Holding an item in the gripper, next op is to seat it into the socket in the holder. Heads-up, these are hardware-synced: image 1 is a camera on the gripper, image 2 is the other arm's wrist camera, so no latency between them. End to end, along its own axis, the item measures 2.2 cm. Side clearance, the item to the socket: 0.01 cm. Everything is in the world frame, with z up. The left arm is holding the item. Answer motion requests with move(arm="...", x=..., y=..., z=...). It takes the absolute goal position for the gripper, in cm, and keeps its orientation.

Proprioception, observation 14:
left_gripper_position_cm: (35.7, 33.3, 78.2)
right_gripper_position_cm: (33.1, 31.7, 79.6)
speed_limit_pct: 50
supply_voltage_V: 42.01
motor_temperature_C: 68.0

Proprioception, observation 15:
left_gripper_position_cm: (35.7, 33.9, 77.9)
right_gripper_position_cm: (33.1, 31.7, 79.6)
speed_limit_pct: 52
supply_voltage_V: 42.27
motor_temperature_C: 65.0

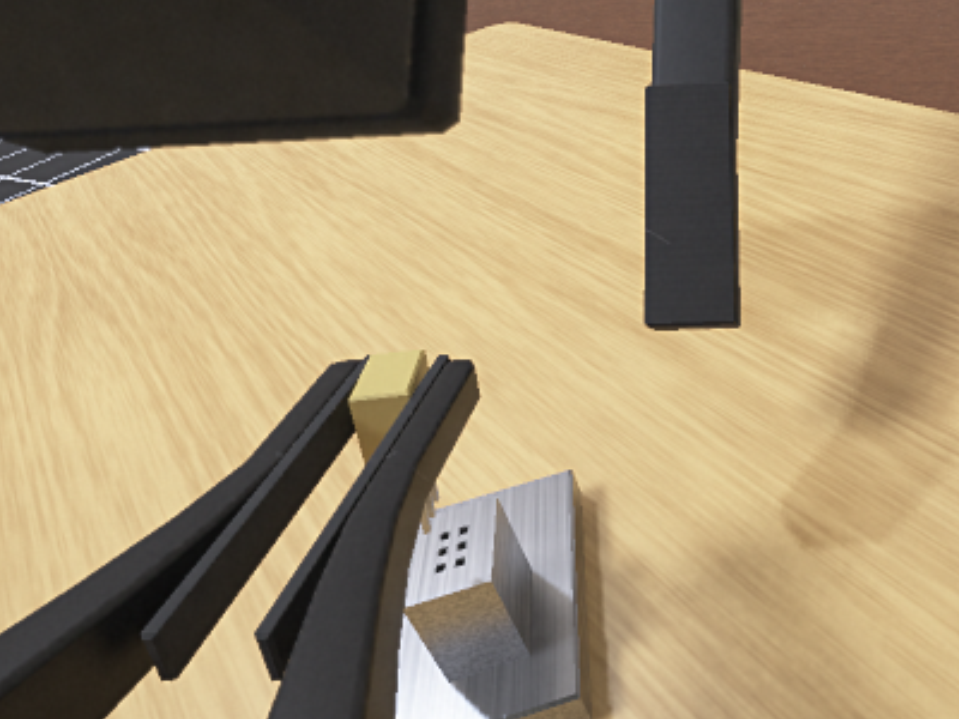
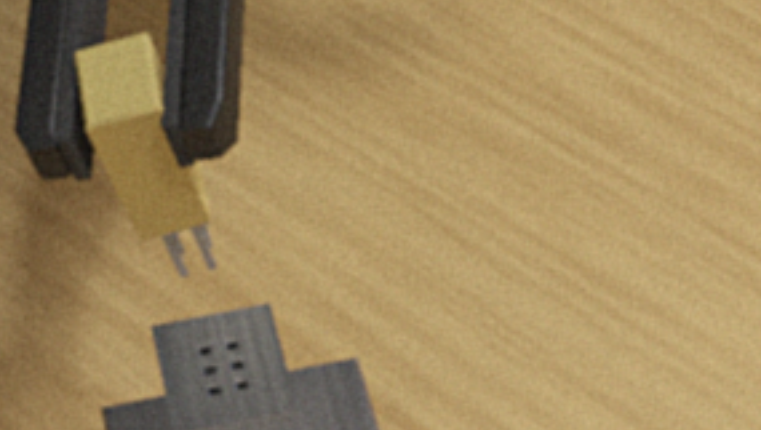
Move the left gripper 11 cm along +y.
move(arm="left", x=35.7, y=44.9, z=77.9)
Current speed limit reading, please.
52%
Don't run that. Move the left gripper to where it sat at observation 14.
move(arm="left", x=35.7, y=33.3, z=78.2)
